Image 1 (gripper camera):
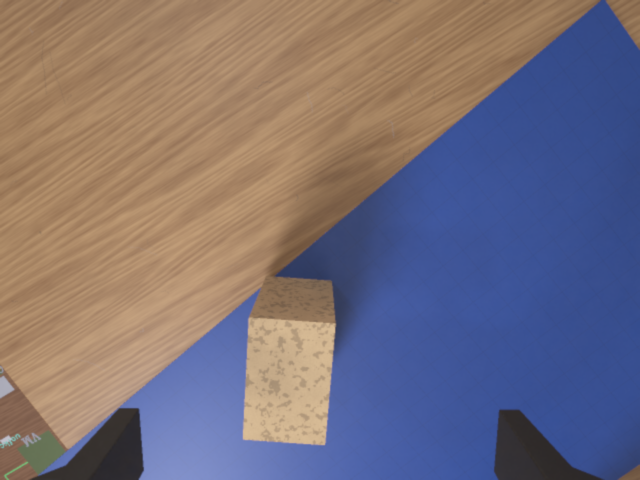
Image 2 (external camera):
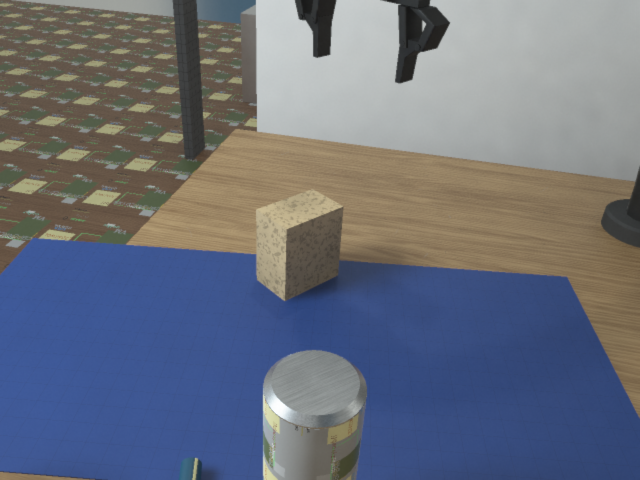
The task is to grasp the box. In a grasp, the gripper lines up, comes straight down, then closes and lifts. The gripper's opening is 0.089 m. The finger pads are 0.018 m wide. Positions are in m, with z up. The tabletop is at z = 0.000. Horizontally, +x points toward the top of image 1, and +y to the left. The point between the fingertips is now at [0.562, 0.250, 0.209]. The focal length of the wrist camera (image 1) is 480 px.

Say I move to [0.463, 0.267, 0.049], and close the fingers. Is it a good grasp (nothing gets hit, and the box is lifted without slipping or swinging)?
No.

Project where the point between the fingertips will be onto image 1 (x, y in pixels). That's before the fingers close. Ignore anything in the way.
[292, 429]
